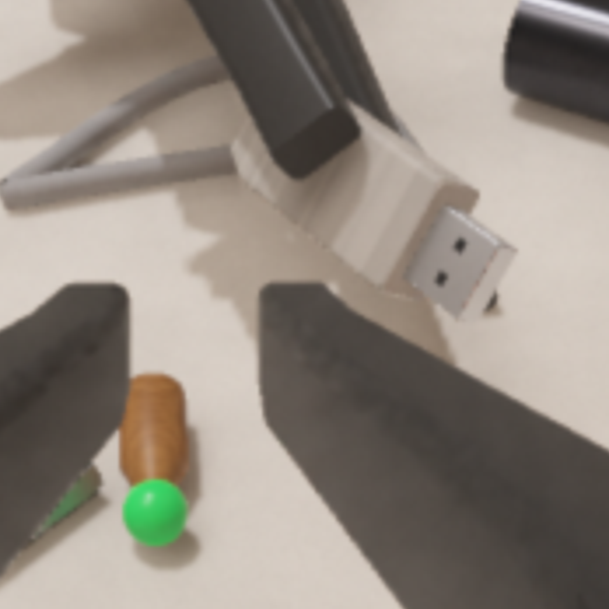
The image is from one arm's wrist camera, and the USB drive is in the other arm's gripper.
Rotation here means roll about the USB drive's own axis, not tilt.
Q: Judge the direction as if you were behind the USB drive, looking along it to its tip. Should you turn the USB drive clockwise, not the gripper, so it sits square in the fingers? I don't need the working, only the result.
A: no
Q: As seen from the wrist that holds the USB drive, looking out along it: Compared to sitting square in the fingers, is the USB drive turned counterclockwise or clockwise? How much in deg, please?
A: 18° clockwise
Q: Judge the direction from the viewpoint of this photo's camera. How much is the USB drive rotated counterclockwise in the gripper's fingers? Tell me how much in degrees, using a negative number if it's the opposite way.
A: 18
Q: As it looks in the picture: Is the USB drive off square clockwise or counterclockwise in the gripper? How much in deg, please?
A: 18° counterclockwise
